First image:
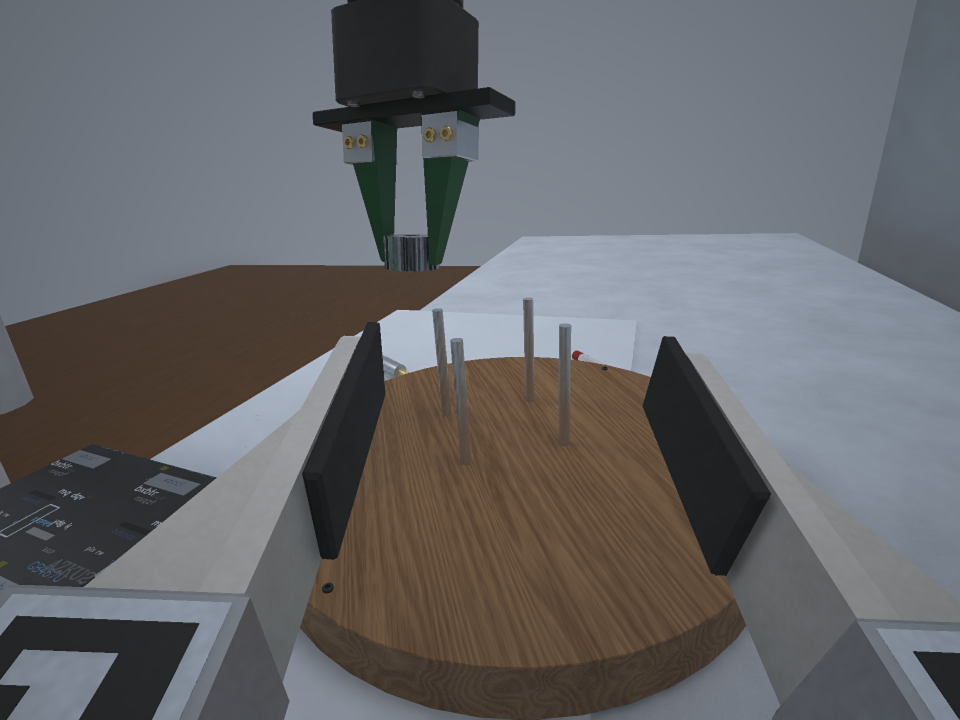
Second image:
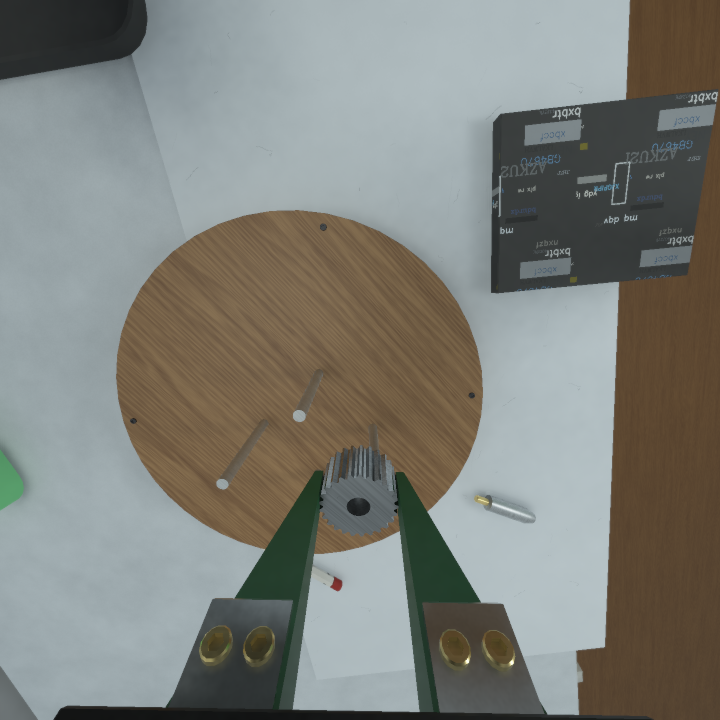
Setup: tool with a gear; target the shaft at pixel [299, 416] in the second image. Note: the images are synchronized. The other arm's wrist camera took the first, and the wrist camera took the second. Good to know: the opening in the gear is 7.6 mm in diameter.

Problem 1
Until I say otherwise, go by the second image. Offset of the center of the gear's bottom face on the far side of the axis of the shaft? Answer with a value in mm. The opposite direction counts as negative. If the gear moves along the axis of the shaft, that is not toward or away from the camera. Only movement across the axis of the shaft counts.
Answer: 3

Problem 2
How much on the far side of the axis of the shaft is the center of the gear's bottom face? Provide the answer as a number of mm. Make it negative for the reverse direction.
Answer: 3

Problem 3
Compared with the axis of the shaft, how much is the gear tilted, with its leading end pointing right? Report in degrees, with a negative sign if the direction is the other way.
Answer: 0

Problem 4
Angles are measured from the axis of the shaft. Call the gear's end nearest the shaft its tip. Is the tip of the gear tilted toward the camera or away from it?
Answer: toward
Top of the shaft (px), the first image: (456, 340)
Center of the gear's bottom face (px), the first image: (412, 267)
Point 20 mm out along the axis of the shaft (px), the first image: (453, 297)
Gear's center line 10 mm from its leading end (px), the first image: (411, 246)
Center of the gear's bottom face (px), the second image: (359, 474)
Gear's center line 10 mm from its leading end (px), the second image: (359, 495)
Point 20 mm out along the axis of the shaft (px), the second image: (289, 438)
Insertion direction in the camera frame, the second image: [0.01, -0.25, 0.97]
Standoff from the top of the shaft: 30 mm
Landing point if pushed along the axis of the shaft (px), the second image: (360, 434)
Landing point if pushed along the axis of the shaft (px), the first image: (418, 327)

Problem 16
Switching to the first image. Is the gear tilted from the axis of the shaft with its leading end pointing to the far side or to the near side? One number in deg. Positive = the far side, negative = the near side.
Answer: -4

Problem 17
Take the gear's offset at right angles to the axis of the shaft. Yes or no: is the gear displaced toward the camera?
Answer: No

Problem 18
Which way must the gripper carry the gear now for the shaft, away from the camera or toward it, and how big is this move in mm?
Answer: Toward the camera, 23 mm.
